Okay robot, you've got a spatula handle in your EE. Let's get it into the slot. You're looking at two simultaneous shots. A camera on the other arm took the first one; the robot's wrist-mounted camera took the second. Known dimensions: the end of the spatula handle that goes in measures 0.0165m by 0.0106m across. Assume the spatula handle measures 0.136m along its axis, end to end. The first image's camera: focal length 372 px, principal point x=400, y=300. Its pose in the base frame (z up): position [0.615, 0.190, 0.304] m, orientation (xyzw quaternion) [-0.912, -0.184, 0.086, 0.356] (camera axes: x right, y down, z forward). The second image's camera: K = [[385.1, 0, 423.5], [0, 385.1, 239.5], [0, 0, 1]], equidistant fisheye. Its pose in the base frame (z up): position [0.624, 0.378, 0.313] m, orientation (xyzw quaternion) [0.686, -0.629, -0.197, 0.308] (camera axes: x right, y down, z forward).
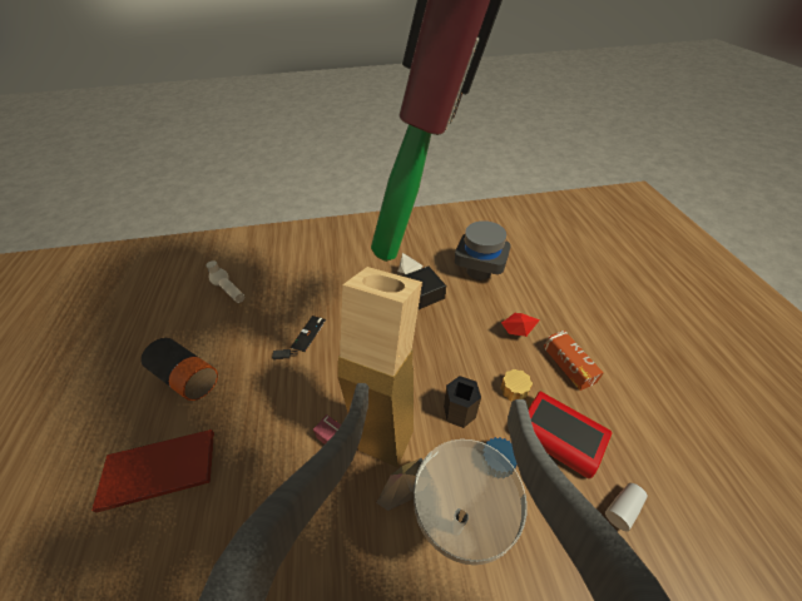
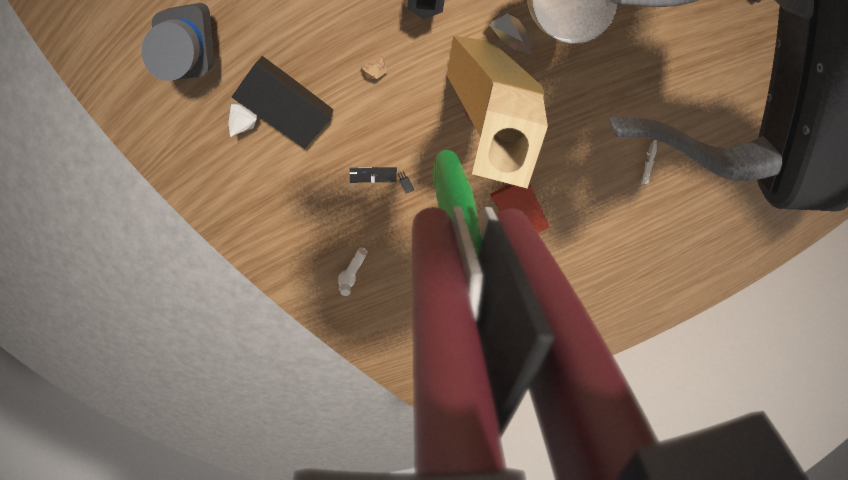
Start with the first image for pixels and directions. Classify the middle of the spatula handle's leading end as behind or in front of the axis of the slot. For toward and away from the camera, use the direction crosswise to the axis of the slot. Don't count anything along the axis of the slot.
Behind
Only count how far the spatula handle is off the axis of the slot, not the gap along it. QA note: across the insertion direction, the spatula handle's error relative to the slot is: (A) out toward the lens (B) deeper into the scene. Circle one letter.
B
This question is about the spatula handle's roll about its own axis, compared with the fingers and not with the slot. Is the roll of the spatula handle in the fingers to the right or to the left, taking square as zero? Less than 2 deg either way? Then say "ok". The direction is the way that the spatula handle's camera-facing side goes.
Left
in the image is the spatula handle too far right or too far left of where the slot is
too far left
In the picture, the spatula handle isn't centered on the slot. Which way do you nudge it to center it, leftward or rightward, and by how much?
Rightward, 2.1 mm
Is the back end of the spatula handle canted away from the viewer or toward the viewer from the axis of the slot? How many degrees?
Toward, 17.5 deg
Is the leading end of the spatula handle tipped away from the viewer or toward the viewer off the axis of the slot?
Away
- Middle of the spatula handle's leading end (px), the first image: x=382, y=256
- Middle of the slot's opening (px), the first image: x=383, y=283
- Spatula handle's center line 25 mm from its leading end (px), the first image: x=392, y=221
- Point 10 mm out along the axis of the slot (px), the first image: x=385, y=265
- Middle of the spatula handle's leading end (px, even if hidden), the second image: x=444, y=164
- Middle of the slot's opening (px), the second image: x=508, y=150
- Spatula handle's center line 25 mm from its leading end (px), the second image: x=449, y=181
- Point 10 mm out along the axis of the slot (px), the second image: x=507, y=160
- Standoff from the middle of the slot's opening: 2.7 mm
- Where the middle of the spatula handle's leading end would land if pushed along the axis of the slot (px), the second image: x=445, y=162
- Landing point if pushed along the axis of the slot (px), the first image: x=381, y=260
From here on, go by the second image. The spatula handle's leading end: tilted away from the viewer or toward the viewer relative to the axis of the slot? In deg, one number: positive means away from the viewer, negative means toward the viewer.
15.3
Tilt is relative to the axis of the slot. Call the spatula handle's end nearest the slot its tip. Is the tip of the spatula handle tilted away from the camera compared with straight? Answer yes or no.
yes
